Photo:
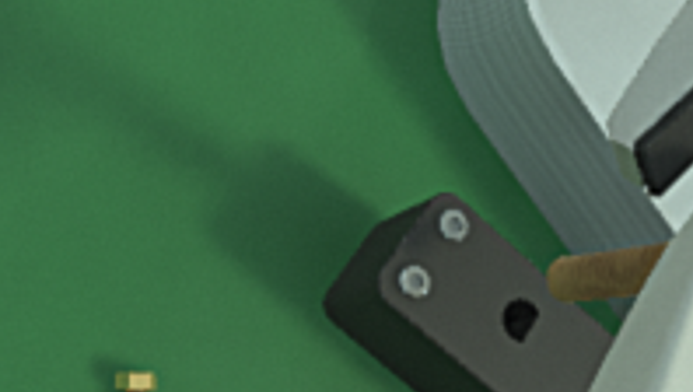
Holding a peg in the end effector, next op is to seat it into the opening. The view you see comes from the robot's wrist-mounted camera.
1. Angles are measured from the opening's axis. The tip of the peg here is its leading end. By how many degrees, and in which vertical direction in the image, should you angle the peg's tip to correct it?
5° down
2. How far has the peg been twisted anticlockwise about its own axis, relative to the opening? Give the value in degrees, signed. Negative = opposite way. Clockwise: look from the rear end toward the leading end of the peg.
0
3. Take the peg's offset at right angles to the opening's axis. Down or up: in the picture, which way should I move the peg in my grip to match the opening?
down
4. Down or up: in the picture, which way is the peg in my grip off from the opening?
up
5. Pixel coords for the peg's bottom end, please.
(565, 280)
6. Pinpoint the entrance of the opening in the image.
(521, 320)
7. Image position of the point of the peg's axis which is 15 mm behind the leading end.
(619, 273)
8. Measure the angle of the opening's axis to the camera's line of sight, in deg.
31
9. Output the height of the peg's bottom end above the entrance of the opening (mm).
18.9
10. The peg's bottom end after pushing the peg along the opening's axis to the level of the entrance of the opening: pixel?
(509, 296)
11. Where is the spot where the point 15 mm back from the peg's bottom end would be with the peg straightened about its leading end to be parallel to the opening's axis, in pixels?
(617, 264)
